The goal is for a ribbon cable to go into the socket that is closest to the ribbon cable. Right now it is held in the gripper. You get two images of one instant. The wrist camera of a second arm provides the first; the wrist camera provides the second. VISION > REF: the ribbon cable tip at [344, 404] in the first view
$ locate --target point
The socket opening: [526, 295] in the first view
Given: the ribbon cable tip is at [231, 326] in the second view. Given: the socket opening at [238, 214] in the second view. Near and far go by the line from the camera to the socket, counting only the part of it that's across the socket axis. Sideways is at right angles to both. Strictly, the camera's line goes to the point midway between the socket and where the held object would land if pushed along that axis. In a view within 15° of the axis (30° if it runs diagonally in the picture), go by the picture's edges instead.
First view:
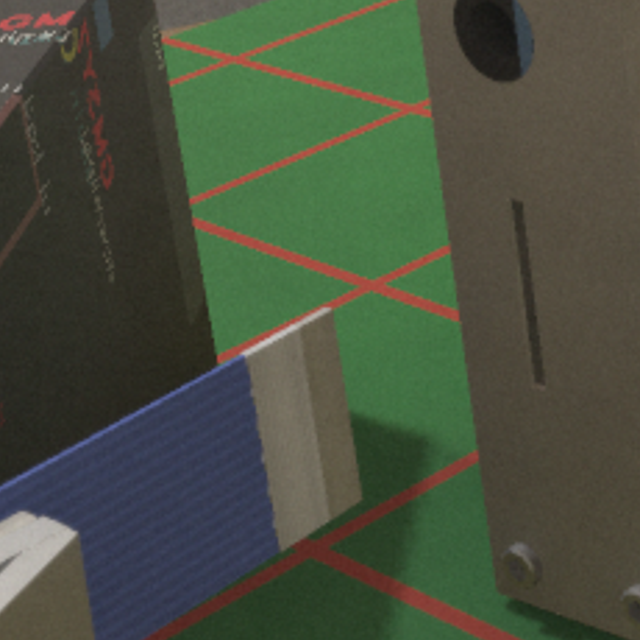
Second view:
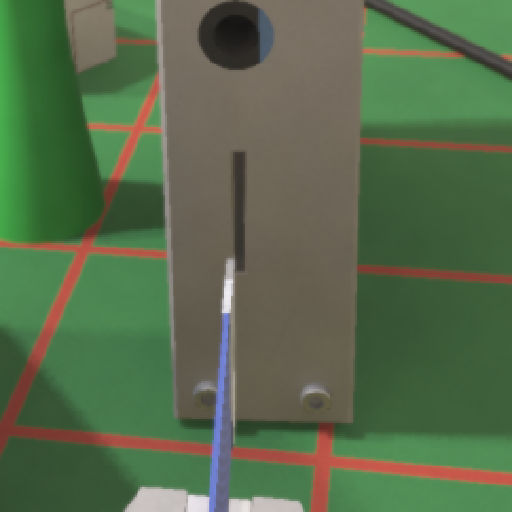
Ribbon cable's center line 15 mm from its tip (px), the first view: [215, 481]
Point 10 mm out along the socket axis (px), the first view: [456, 337]
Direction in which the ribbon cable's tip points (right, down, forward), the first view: [0.57, -0.31, 0.76]
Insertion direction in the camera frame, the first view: [0.57, -0.31, 0.76]
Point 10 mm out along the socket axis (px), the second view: [236, 255]
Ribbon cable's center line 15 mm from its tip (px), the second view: [225, 414]
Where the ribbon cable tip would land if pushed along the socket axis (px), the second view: [238, 214]
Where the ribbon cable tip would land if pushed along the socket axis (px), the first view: [526, 295]

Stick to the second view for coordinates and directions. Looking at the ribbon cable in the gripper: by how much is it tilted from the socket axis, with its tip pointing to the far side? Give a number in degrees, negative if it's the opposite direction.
0

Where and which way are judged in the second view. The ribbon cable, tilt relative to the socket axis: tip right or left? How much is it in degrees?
0 deg

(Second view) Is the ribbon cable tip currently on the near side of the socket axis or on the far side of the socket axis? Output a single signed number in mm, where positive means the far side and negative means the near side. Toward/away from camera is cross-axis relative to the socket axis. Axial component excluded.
0.0

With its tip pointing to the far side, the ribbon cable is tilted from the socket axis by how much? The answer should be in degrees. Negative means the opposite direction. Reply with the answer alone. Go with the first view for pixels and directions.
0

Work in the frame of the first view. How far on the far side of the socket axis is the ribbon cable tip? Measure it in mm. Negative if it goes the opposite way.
0.0
